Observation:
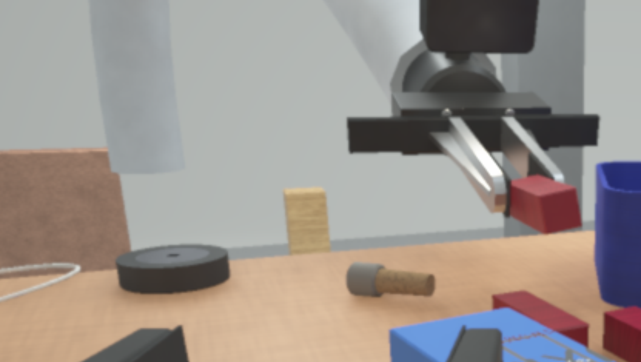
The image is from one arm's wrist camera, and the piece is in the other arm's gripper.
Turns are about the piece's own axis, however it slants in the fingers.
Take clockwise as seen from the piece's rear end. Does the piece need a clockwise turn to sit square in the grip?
no
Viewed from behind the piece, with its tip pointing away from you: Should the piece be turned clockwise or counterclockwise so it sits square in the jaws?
counterclockwise
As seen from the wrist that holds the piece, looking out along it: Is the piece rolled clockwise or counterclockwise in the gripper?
clockwise
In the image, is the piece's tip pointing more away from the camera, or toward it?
toward
